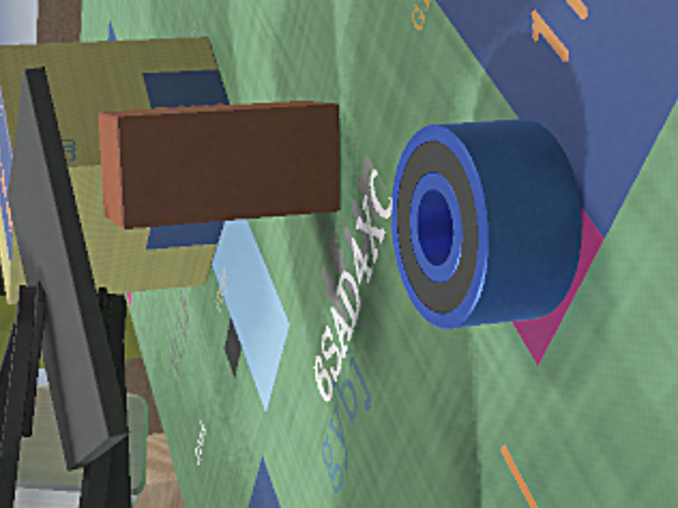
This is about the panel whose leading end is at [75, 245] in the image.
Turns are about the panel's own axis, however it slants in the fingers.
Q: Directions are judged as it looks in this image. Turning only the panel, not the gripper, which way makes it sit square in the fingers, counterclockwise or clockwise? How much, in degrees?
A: Clockwise, 16.9°
